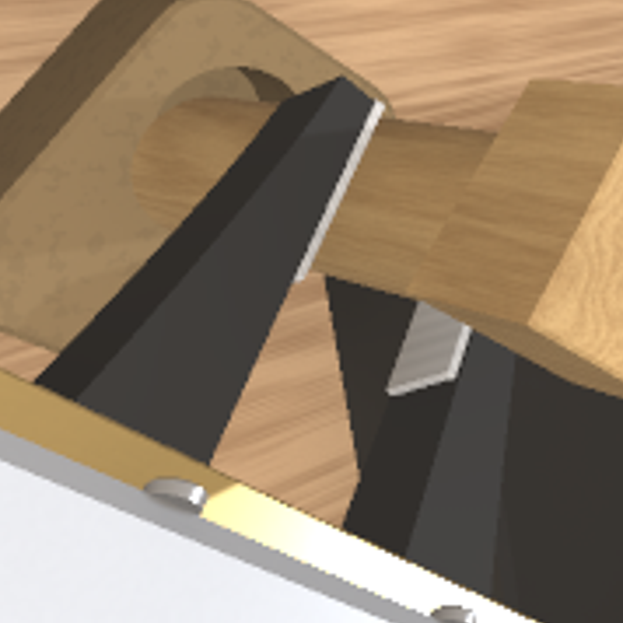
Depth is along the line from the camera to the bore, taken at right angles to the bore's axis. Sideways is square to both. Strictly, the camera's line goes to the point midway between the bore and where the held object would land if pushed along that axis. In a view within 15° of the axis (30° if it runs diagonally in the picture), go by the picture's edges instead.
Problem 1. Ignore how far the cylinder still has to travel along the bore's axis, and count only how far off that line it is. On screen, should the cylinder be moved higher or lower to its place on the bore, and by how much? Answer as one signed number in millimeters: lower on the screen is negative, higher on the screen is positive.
+5.6 mm
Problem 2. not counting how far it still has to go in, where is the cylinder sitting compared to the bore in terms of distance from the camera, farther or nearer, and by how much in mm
nearer, 1.4 mm
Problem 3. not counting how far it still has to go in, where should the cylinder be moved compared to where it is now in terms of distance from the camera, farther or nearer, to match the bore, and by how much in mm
farther, 1.4 mm
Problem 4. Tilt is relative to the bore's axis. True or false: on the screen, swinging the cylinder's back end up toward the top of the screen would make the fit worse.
True
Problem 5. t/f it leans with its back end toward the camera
false
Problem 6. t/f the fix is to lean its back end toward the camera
true
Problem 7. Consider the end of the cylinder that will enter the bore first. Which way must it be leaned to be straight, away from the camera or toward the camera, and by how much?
Away from the camera, 5°
